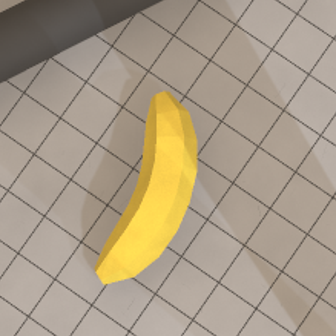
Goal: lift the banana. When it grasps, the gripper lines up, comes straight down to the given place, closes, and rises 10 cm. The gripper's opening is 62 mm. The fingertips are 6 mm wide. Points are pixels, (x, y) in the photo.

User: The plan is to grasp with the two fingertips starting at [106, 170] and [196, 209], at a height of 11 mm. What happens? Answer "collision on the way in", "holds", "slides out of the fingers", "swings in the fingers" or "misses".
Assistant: holds
